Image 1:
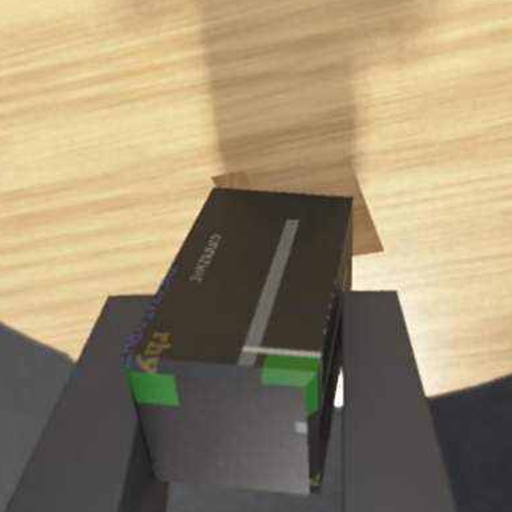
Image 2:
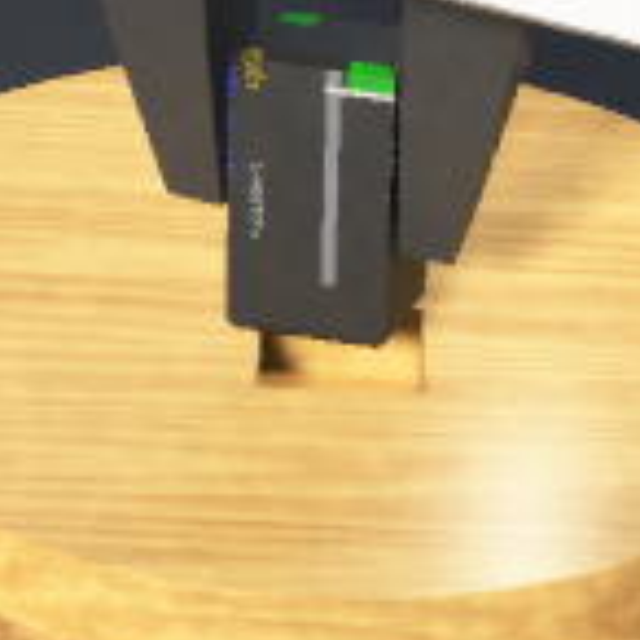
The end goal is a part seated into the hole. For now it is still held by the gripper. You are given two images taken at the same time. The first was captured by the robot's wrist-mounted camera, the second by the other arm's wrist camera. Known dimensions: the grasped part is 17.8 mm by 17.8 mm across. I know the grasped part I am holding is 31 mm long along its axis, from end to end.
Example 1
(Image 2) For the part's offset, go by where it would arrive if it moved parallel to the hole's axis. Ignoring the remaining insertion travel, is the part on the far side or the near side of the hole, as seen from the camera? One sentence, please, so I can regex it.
It is on the near side.

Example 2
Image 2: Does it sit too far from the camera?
No.

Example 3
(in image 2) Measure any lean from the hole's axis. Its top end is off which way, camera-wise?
Away from the camera.

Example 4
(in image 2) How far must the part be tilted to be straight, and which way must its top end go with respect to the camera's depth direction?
9 degrees, top end toward the camera

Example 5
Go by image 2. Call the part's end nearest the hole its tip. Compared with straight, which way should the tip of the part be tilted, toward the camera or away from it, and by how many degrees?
Away from the camera, 9°

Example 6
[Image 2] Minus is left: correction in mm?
2 mm

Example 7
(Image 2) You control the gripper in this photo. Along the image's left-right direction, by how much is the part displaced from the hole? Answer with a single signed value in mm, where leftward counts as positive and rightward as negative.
+2 mm

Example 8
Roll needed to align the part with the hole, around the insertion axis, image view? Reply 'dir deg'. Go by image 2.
ccw 17
